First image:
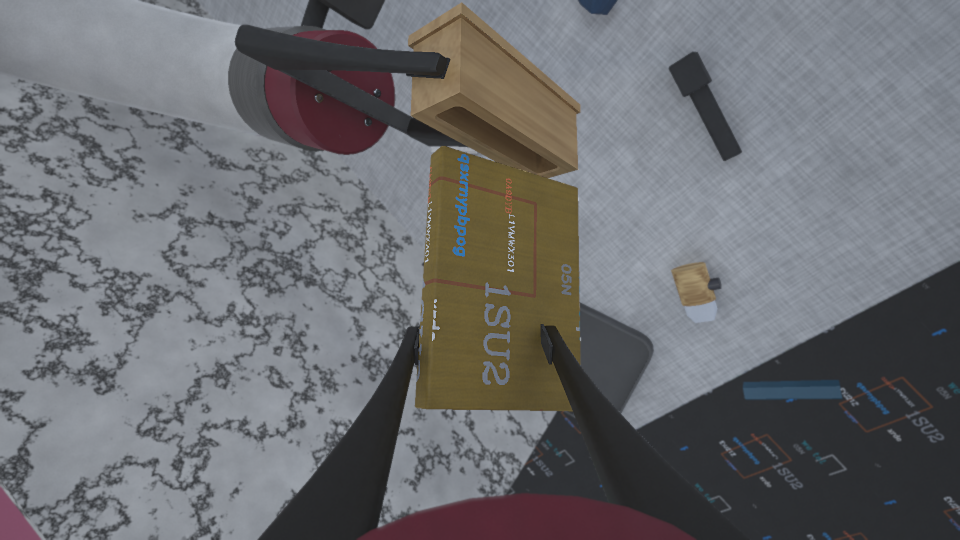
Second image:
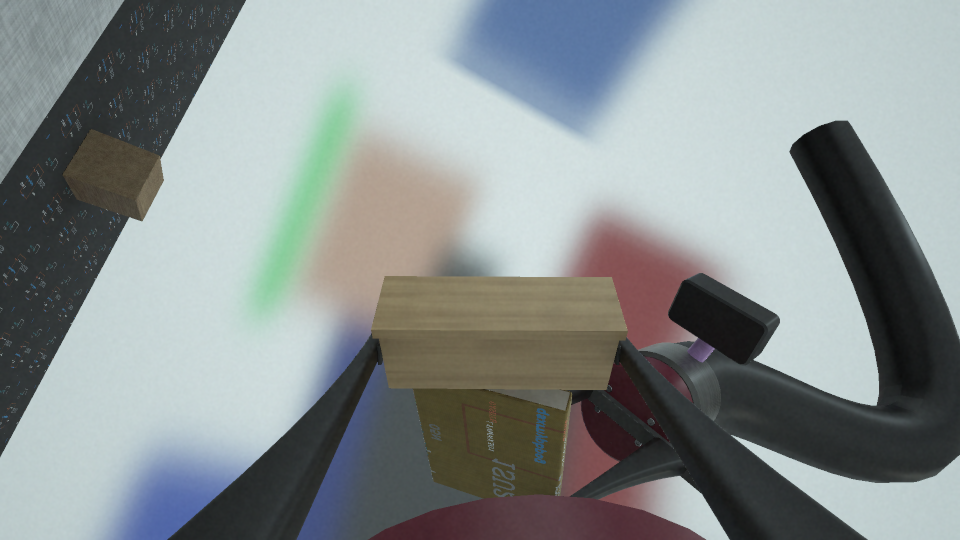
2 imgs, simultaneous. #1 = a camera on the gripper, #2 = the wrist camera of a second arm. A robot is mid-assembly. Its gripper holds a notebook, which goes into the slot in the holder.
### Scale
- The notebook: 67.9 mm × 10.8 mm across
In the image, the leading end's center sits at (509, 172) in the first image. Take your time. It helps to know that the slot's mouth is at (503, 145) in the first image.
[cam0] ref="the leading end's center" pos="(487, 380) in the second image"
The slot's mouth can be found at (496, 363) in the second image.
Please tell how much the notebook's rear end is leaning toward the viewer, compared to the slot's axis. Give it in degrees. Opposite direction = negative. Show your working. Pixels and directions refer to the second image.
Leading end at (487, 380)
50 mm back along its center line: (491, 446)
If it were straight, that would be at (487, 446)
The difference has a component of 0.2 px away from the viewer
At about 1.94 px/mm, that's 0.2 / 1.94 = 0.1 mm
Its rear end leans asin(0.1 / 50) = 0° that way
So: 0
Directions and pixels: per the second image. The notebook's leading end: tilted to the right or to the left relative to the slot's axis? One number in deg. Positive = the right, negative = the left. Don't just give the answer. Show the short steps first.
Leading end at (487, 380)
50 mm back along its center line: (491, 446)
If it were straight, that would be at (487, 446)
The difference has a component of 4.4 px to the right
At about 2.11 px/mm, that's 4.4 / 2.11 = 2.1 mm
Its rear end leans asin(2.1 / 50) = 2° that way, so its leading end points to the left
So: -2
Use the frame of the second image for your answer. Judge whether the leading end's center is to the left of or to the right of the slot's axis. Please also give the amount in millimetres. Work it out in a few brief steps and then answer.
Leading end at (487, 380), slot at (496, 363)
Gap along the axis ≈ 10.5 mm
Pushed straight in, it lands at (487, 363)
Its miss has a component of 9.3 px to the left
Scale that way ≈ 2.54 px/mm
Offset = 9.3 / 2.54 = 3.7 mm
So: 3.7 mm left
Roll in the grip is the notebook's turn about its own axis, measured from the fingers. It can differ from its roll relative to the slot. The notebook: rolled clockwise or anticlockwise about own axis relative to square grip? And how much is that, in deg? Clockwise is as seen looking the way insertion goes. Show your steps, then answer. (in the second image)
Across its leading end, its midline runs from (413, 360) to (569, 402)
Square in the fingers, that would run from (438, 335) to (548, 435)
So it's rolled about 29° clockwise
So: 29° clockwise
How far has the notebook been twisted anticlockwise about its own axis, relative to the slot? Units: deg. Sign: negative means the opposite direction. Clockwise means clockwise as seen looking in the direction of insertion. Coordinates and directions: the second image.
19
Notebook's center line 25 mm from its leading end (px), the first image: (507, 229)
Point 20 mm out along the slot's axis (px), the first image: (503, 191)
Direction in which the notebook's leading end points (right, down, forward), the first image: [0.03, -0.97, 0.24]
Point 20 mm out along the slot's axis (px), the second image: (496, 394)
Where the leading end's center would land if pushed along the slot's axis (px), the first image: (509, 149)
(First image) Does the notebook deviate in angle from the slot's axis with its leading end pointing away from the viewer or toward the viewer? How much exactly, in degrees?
2° away
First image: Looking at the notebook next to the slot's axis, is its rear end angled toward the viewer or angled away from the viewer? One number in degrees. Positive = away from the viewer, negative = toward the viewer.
-2
